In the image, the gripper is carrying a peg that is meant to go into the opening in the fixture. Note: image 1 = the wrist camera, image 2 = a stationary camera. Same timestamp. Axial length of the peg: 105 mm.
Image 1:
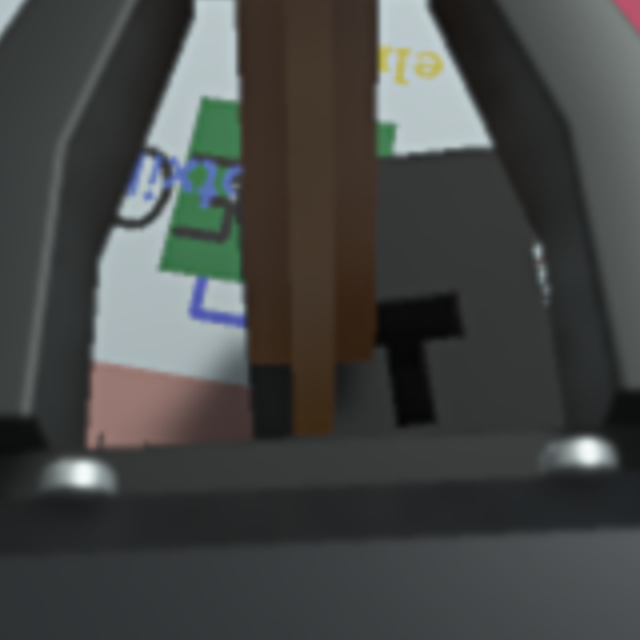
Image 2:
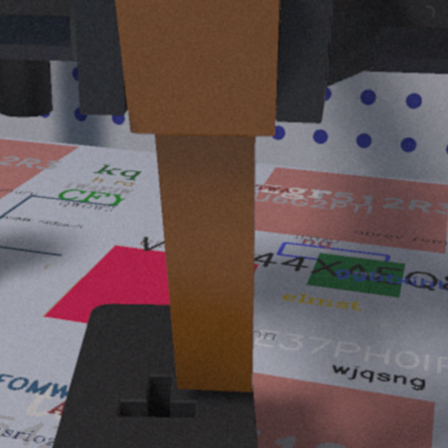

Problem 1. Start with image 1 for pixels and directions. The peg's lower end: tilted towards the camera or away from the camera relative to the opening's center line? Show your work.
If it were straight, the peg would be seen about 20° from end-on
It's seen about 39° from end-on
Its rear end leans 39 - 20 = 19° away from the camera, so its lower end points towards the camera
Answer: Towards
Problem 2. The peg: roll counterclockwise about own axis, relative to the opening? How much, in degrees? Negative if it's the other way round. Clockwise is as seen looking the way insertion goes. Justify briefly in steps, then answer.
Across its lower end, its midline runs from [249, 381] to [375, 377]
Matched to the opening, that would run from [249, 385] to [375, 372]
So it's rolled about 4° clockwise
Answer: -4
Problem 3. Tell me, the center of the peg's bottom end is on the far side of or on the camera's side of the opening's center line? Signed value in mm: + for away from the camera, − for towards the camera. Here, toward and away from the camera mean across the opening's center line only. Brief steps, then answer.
Image 1: lower end at [312, 379], opening at [406, 360]
Image 2: lower end at [217, 361], opening at [159, 394]
Let g be the gap along the axis, d the offset away from image 1's camera, and s the offset to the right in image 1
s ≈ -13.1 mm
In image 1 it looks -3.7 mm out along the axis: 0.36 g + 0.93 d + 0.08 s = -3.7
In image 2 it looks 7.6 mm out along the axis: 0.83 g - 0.54 d + 0.12 s = 7.6
Solving: g = 7.3 mm, d = -5.7 mm
Answer: -5.7
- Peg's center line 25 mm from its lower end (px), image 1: [310, 245]
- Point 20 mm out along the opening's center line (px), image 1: [410, 302]
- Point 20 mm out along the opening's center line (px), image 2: [158, 321]
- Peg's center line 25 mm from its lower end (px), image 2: [214, 287]
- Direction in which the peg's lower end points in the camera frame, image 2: [0.03, 0.72, 0.69]
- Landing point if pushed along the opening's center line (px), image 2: [216, 387]
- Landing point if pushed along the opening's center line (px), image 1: [313, 398]
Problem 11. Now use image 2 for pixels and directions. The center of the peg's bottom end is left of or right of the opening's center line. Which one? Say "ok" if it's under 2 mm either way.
Right
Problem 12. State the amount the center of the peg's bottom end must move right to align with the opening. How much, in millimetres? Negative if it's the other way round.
-13.9
